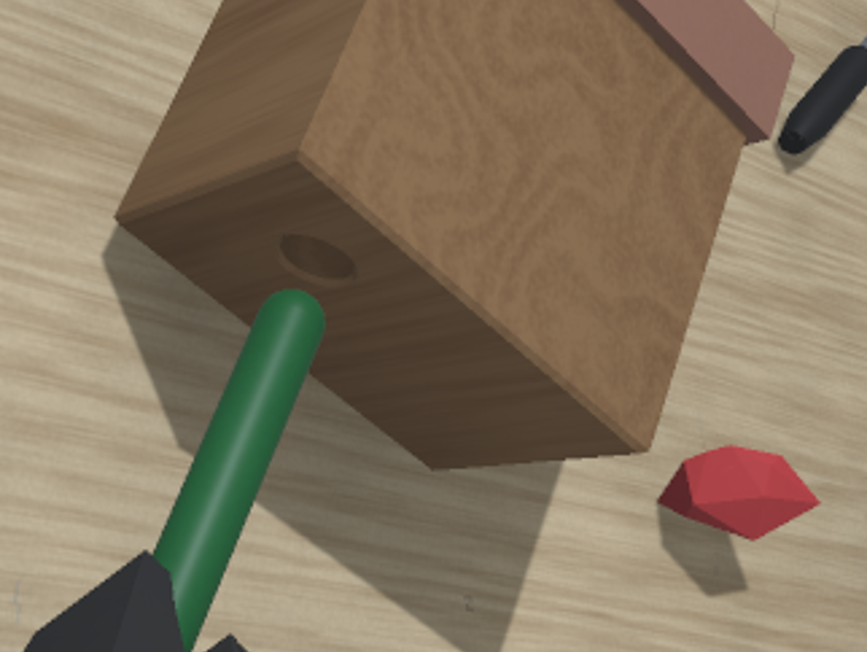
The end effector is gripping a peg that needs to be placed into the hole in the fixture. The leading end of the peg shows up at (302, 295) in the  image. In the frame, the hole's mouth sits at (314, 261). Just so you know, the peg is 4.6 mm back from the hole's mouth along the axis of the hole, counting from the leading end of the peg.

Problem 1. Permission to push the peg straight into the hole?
Yes. It's lined up and straight, so push it straight in.
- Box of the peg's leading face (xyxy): [287, 286, 317, 304]
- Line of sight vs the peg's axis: 62 deg
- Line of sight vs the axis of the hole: 61 deg
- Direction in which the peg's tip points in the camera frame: [0.41, -0.83, 0.38]
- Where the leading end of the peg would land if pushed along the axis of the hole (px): (316, 262)
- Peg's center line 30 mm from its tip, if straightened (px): (202, 528)
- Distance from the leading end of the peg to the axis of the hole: 0 mm
